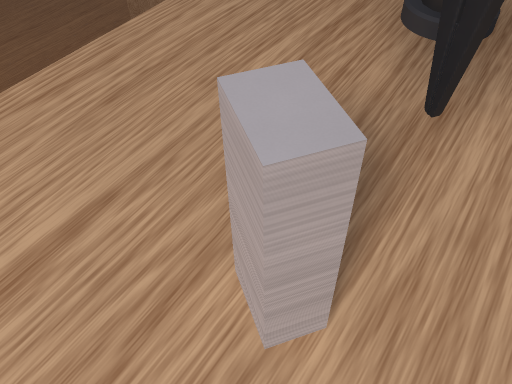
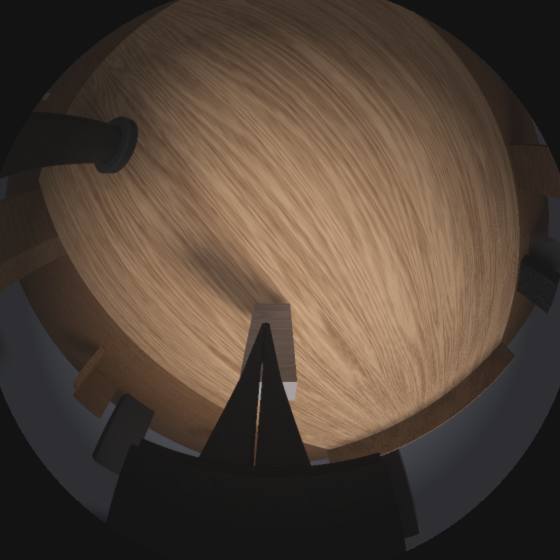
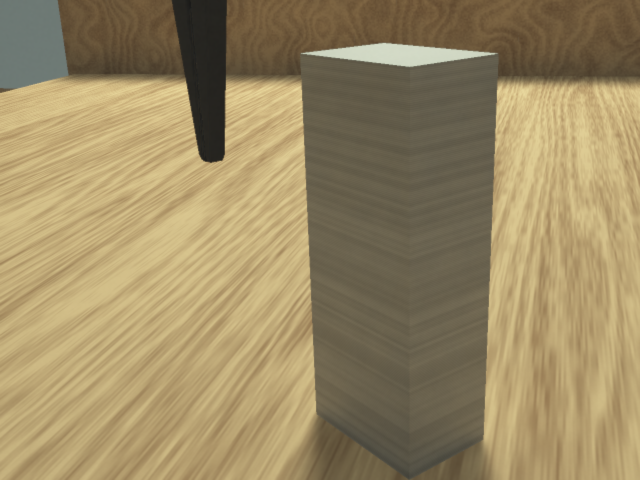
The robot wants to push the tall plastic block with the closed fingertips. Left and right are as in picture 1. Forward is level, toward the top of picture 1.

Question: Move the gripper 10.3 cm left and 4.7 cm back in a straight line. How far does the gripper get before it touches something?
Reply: About 4.5 cm
